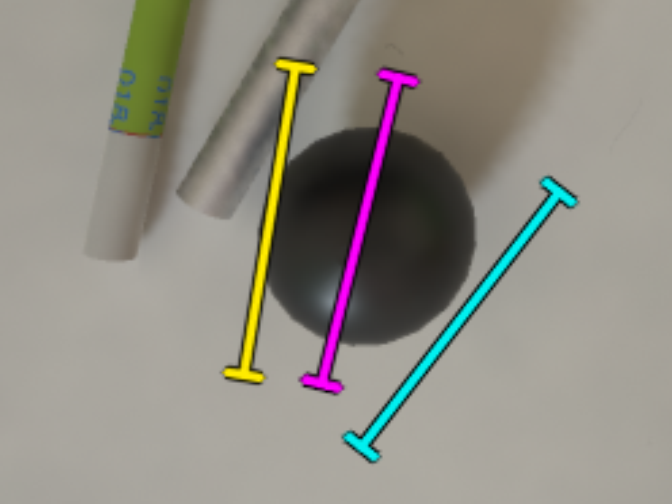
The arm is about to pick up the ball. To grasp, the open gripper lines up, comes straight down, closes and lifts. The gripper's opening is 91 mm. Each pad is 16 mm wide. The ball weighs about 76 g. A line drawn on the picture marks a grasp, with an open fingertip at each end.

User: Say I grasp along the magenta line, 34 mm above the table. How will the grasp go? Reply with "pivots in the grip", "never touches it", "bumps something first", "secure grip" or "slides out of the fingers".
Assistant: secure grip
